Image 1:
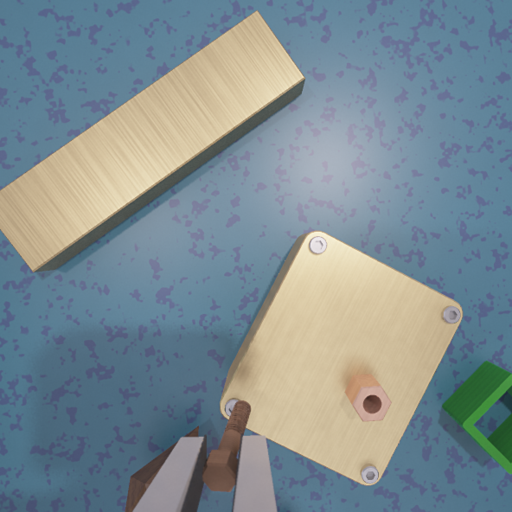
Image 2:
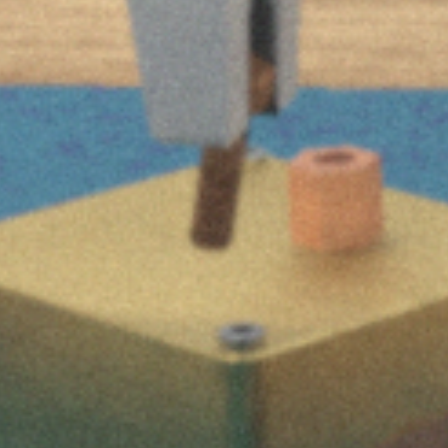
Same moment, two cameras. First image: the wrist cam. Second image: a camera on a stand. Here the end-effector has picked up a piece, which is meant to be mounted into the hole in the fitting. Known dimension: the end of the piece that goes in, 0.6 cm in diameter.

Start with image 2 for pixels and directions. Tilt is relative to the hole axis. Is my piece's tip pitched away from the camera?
Yes.
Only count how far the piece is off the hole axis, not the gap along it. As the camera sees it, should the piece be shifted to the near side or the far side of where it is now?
the far side
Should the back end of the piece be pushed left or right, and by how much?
Left, 10°
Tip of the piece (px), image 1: (242,407)
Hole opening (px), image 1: (372,404)
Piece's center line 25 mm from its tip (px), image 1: (221,470)
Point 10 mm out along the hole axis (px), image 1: (381,417)
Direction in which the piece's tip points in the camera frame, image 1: [0.13, -0.29, 0.95]
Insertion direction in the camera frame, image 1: [-0.06, -0.02, 1.00]
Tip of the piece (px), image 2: (210,240)
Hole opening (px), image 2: (333,158)
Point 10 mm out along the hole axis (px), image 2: (330,92)
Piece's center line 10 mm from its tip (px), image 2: (219,178)
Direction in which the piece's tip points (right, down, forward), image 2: [-0.14, 0.85, 0.51]
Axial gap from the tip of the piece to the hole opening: 0.1 cm
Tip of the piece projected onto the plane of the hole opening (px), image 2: (211,247)
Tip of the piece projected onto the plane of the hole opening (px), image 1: (243,405)
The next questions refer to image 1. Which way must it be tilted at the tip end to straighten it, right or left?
left
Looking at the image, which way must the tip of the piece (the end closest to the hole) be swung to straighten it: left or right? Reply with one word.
left
